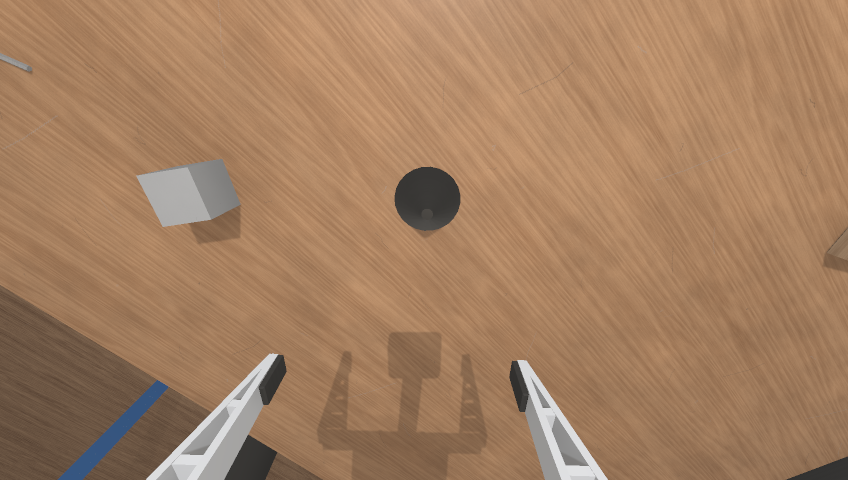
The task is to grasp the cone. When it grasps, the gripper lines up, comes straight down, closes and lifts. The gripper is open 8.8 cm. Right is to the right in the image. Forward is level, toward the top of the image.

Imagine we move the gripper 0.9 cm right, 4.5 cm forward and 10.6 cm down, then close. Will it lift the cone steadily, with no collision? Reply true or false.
false

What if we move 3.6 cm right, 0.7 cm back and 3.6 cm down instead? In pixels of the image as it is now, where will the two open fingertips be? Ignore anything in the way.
[389, 319] and [563, 323]

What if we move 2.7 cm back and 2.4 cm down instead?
[316, 367] and [492, 371]

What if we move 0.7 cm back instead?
[288, 375] and [508, 381]

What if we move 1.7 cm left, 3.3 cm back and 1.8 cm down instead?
[279, 384] and [459, 389]
